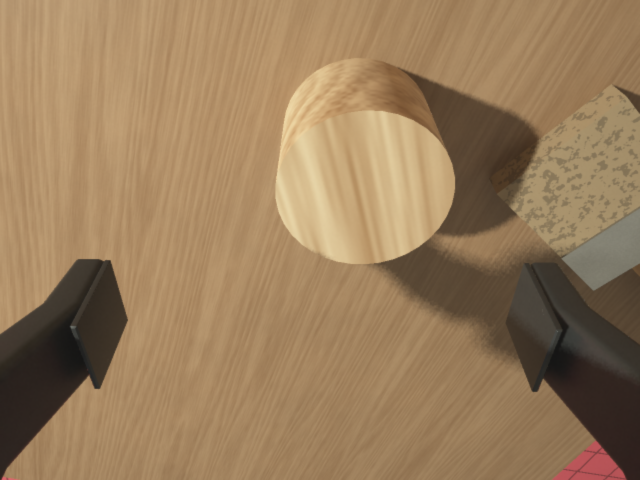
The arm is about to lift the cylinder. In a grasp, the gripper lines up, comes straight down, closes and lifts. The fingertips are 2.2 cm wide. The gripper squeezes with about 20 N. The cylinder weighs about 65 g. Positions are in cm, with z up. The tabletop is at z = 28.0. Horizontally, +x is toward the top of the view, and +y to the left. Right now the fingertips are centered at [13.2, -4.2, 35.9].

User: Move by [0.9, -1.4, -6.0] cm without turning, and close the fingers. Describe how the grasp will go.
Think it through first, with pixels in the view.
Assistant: Open fingertips: [205, 156] and [508, 158]
Their height above the table: 1.9 cm
Way in: clear.
The fingers overlap it by 2.6 cm from their tips.
Width at the pads: 5.4 cm
Once gripped, the pads press on it head-on.
Weight: about 65 g
Center of mass: [360, 160], 0.1 cm horizontally from the middle of where it's gripped
The pads can hold that.
Answer: It's held firmly, and lifts cleanly.
